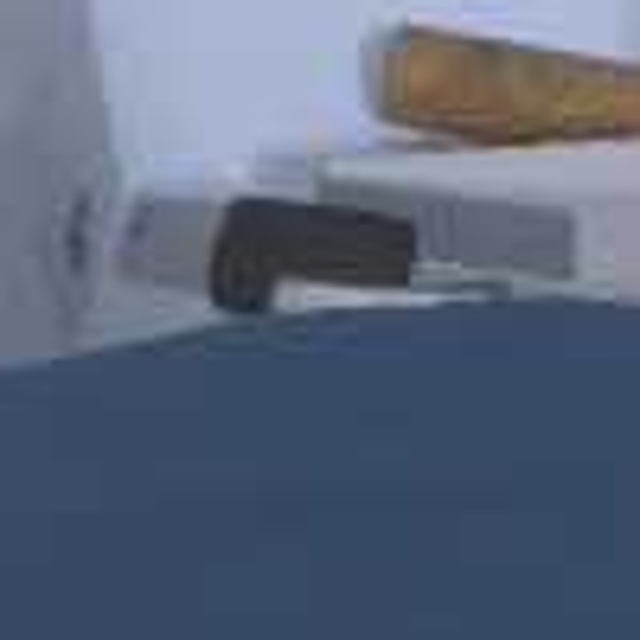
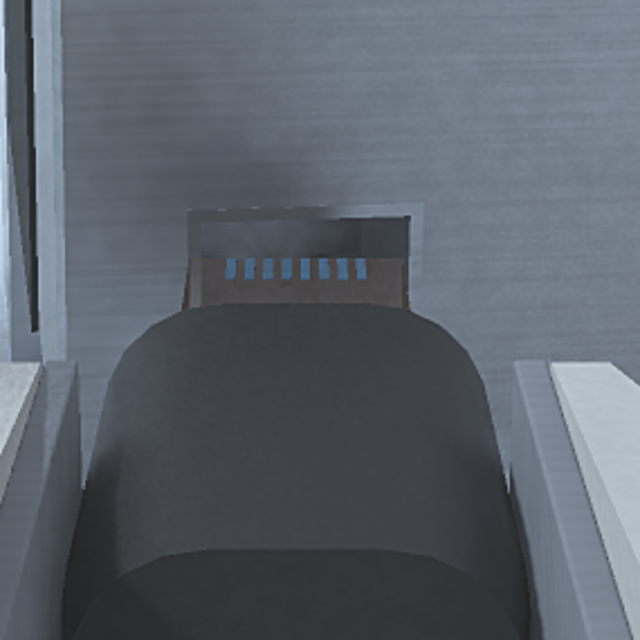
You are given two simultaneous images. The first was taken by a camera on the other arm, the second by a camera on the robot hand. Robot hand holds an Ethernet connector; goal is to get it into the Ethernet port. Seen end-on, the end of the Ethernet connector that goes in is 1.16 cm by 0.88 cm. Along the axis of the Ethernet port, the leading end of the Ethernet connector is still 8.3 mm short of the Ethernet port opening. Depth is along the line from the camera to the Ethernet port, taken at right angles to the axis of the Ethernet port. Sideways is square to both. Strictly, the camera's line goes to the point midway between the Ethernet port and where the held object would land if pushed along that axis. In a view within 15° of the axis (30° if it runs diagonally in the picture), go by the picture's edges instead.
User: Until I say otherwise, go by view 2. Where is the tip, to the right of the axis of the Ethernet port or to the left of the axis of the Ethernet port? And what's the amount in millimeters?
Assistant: 1.3 mm left
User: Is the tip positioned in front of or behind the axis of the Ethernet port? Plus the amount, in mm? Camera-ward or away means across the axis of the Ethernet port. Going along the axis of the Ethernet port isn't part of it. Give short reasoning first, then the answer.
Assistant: View 2: tip at [296, 313], Ethernet port at [305, 278]
View 1: tip at [128, 237], Ethernet port at [77, 230]
Let g be the gap along the axis, d the offset away from view 2's camera, and s the offset to the right in view 2
s ≈ -1.3 mm
In view 2 it looks 1.5 mm out along the axis: 0.37 g + 0.93 d + 0.01 s = 1.5
In view 1 it looks 7.5 mm out along the axis: 0.97 g + 0.24 d + 0.08 s = 7.5
Solving: g = 8.2 mm, d = -1.7 mm
Answer: 1.7 mm in front
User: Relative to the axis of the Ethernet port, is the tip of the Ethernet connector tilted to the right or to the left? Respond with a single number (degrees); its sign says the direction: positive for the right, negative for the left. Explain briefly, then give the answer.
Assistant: Tip at [296, 313]
30 mm back along its center line: [296, 556]
If it were straight, that would be at [407, 561]
The difference has a component of 98.6 px to the left
At about 24.0 px/mm, that's 98.6 / 24.0 = 4.1 mm
Its back end leans asin(4.1 / 30) = 8° that way, so its tip points to the right
Answer: +8
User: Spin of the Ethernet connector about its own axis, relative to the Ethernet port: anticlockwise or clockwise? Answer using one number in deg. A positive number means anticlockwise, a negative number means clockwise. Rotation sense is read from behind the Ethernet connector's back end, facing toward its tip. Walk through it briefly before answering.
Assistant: Across its tip, its midline runs from [190, 313] to [401, 313]
Matched to the Ethernet port, that would run from [190, 312] to [401, 314]
So it's rolled about 1° anticlockwise
Answer: +1
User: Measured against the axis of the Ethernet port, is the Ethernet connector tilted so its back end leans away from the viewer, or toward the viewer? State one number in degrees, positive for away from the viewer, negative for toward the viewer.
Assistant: -4
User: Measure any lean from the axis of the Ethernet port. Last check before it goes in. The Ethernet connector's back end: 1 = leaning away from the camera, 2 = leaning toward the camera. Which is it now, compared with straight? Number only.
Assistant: 2
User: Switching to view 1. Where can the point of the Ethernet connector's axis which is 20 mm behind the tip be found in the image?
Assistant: [259, 256]
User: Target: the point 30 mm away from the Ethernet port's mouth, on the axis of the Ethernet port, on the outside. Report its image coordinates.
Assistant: [278, 237]
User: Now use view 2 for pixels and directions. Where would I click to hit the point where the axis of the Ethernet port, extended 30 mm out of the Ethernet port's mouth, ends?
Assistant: [410, 495]
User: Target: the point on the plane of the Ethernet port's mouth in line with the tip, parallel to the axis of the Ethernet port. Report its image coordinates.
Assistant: [273, 264]
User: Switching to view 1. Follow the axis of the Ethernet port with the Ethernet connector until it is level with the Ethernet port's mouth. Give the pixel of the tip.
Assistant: [73, 235]
